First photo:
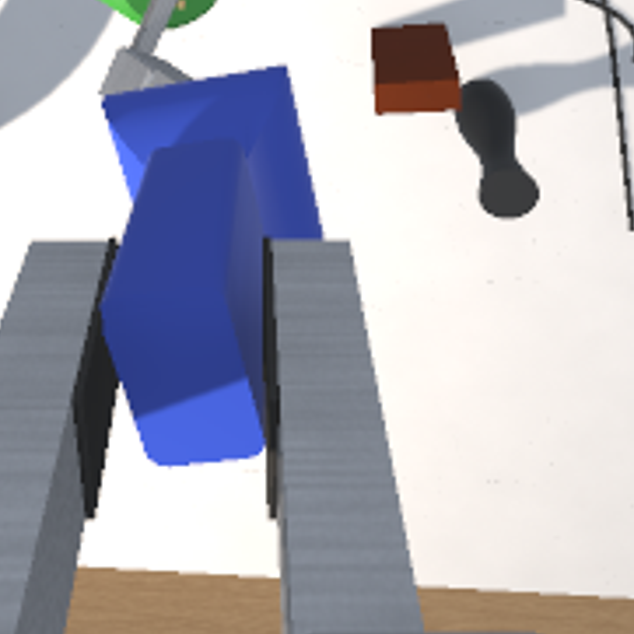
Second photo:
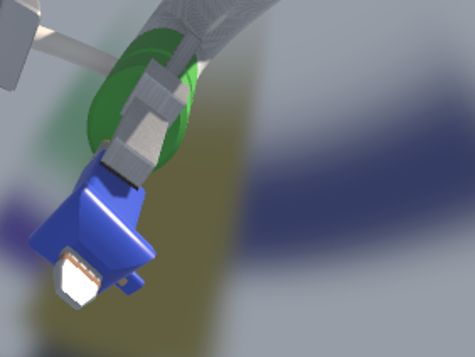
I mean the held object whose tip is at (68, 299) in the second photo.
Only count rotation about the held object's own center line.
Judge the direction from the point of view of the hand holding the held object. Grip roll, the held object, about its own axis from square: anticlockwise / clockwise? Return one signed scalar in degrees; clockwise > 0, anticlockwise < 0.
-12

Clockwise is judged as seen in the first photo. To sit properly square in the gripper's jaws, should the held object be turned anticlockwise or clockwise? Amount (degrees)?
clockwise, 12°

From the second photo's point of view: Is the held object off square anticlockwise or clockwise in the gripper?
clockwise
